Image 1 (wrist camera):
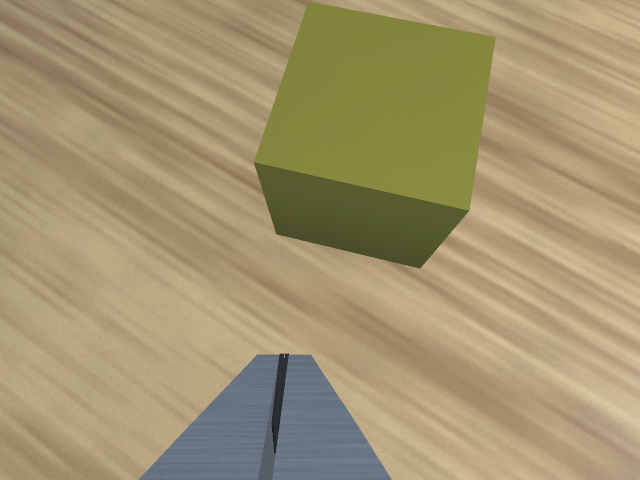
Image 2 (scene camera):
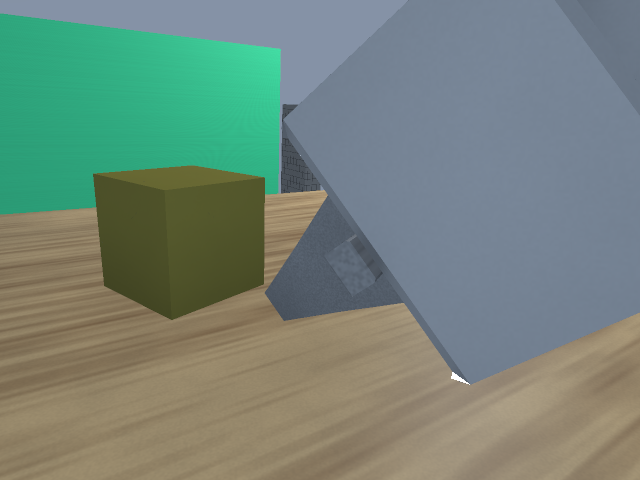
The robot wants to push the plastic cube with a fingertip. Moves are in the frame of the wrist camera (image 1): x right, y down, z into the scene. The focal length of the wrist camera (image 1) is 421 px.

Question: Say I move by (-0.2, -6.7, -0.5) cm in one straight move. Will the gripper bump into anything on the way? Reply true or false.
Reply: true

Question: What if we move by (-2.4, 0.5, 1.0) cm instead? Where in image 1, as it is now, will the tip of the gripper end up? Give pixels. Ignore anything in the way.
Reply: (205, 373)

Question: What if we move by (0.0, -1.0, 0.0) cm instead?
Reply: (285, 330)

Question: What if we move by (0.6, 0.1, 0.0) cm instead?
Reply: (308, 370)
